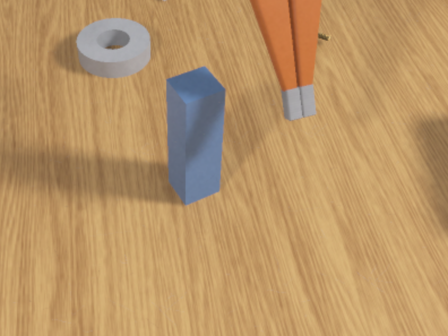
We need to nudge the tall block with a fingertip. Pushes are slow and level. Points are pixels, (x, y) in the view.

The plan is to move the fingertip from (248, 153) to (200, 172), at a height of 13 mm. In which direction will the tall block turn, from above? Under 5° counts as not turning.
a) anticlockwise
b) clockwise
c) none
c
